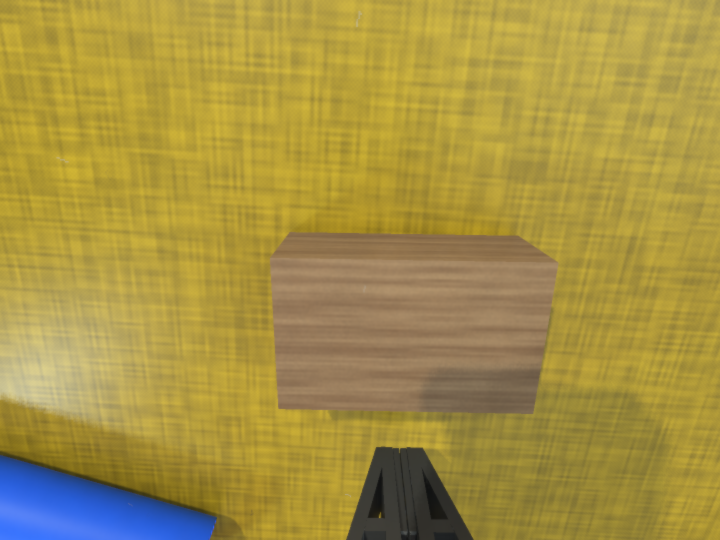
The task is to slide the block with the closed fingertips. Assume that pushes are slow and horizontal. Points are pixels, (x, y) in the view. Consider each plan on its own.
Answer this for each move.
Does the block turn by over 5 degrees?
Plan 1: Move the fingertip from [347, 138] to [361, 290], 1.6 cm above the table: Yes.
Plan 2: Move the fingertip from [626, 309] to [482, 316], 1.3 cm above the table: No.
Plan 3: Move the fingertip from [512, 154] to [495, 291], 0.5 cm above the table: Yes.
